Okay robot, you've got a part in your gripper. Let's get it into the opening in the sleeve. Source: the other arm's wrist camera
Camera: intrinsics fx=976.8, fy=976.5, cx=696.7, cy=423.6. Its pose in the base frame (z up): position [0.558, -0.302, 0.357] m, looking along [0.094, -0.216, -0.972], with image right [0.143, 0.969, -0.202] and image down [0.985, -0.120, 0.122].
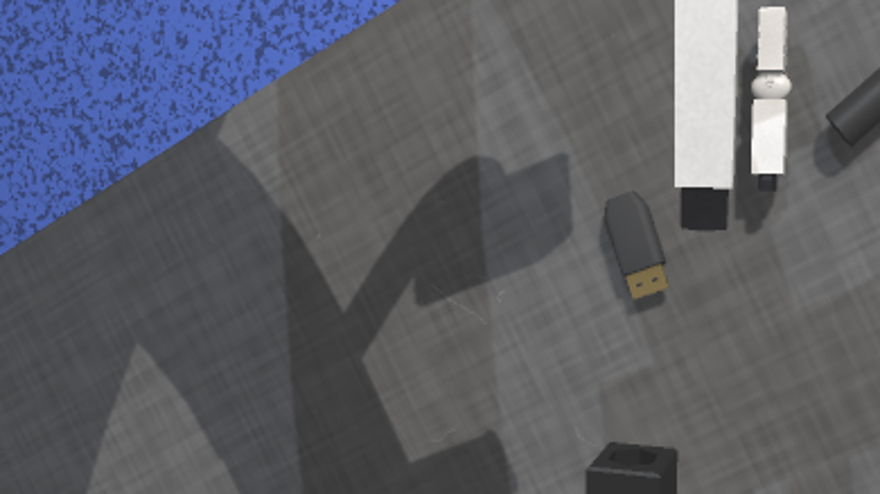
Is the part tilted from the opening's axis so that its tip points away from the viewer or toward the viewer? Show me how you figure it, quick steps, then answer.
If it were straight, the part would be seen about 83° from end-on
It's seen about 79° from end-on
Its rear end leans 83 - 79 = 4° toward the viewer, so its tip points away from the viewer
So: Away
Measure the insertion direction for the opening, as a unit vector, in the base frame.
[0.96, -0.22, -0.18]
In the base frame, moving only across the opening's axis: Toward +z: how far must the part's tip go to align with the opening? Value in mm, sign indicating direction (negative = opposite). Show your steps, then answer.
Move to the right ≈ -8.3 mm, along [0.17, 0.96, -0.23]
Move away from the viewer ≈ -1.0 mm, along [-0.22, -0.19, -0.96]
z: -8.3 × -0.23 + -1.0 × -0.96 = 2.9 mm
So: +2.9
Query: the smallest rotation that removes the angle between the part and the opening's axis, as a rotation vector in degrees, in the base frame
[-1, -5, 0]
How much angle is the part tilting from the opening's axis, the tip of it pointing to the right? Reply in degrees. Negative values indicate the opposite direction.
+1
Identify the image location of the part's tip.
[704, 226]
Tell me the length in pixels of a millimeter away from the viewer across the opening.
2.6
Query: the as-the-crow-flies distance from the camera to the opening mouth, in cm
12.9 cm
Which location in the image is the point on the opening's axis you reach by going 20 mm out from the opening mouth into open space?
[635, 307]
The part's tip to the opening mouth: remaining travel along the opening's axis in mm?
30.2 mm
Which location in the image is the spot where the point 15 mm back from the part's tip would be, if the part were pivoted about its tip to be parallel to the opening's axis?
[709, 98]
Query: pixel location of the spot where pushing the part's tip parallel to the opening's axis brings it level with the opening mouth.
[695, 456]
